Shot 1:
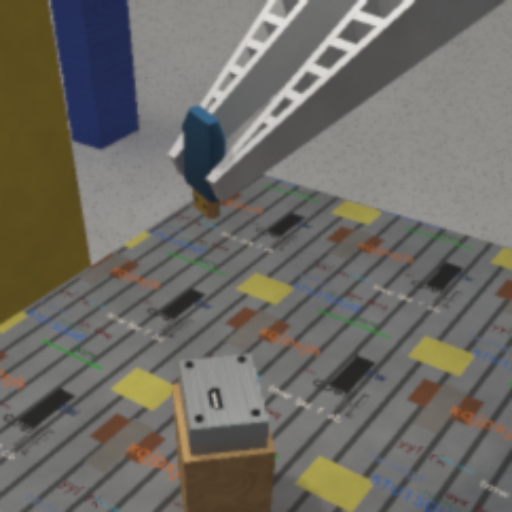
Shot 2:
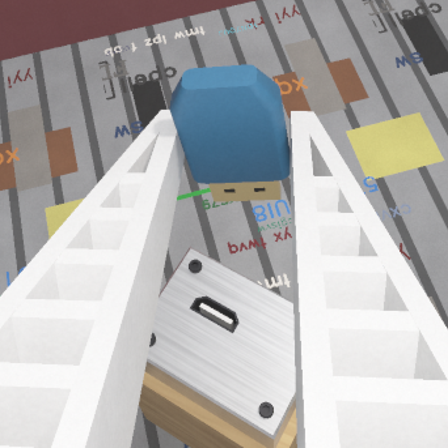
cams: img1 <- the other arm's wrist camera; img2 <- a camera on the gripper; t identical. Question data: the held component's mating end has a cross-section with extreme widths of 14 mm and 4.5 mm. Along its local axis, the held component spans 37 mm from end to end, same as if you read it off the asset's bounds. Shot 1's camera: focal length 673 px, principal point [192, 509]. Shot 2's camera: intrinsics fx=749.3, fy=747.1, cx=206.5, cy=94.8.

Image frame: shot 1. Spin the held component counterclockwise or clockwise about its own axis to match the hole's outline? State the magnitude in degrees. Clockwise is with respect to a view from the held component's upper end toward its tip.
Clockwise, 28°
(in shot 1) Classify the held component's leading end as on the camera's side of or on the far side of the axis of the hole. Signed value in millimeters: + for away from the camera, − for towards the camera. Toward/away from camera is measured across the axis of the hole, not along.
12
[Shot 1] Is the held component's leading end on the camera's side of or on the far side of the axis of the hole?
Far side
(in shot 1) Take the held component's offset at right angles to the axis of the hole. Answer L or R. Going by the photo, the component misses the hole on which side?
L
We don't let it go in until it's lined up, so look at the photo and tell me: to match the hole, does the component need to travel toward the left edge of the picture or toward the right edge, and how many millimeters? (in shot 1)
Toward the right edge, 3 mm
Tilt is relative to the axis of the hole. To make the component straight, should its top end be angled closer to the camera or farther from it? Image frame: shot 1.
It should be angled farther from the camera.
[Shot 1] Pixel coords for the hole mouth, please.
[215, 398]
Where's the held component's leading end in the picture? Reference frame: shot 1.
[205, 210]
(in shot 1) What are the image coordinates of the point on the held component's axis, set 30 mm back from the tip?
[203, 134]
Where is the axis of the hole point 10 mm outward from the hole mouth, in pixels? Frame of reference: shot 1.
[215, 382]
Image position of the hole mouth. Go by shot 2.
[215, 312]
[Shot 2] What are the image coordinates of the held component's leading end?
[247, 192]
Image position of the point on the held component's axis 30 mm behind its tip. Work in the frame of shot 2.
[225, 102]
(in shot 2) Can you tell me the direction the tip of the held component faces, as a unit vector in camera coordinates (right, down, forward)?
[0.17, 0.64, 0.75]
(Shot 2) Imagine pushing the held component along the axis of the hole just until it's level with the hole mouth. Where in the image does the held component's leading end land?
[253, 327]
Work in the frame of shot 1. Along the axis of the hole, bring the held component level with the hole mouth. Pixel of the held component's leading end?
[208, 382]
